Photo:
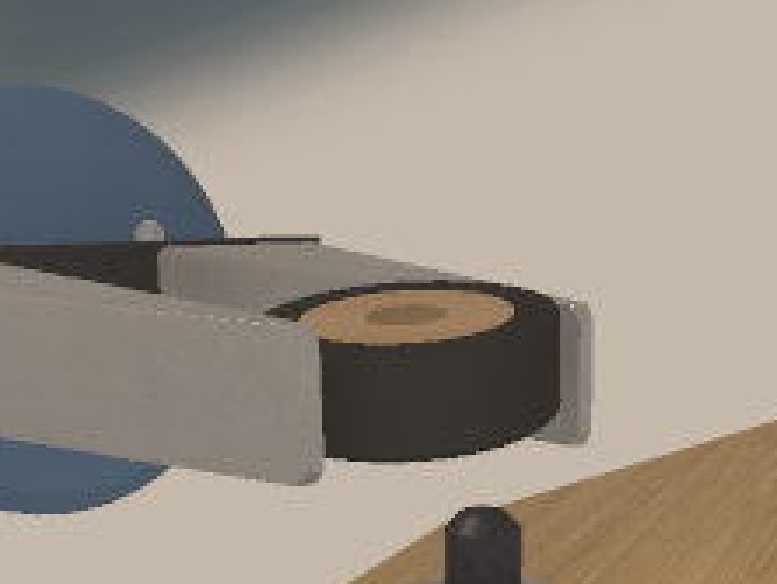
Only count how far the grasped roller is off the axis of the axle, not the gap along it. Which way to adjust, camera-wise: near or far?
Near.
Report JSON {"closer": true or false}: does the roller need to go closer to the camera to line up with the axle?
{"closer": true}
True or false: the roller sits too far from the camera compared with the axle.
True
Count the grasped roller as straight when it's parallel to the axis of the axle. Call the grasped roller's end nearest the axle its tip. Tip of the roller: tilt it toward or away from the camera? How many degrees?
Toward, 8°
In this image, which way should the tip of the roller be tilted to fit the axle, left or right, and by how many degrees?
Left, 2 degrees
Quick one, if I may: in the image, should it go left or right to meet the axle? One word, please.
right
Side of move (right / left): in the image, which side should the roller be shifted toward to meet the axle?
Right
